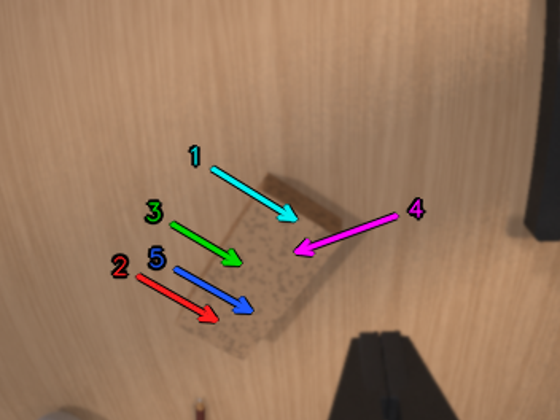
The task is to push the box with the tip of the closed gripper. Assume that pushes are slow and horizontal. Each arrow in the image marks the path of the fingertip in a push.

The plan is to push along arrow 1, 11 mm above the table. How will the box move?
It slides, and turns clockwise by about 30° (seen from above).
